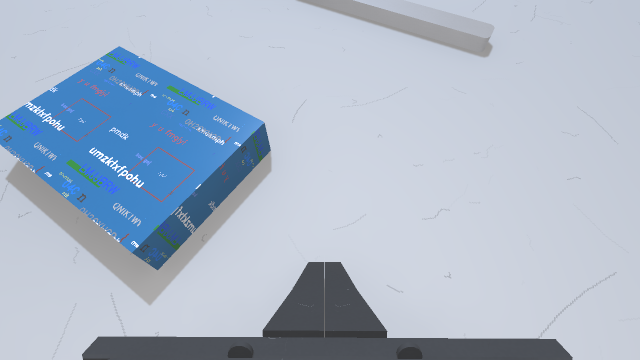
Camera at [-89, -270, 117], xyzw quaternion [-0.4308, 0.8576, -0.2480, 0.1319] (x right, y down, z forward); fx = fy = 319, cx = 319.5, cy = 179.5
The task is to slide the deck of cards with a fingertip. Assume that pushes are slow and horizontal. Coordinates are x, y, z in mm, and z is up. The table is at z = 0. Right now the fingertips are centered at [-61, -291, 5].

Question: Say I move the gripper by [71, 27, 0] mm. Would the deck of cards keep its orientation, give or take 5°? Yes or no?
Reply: Yes
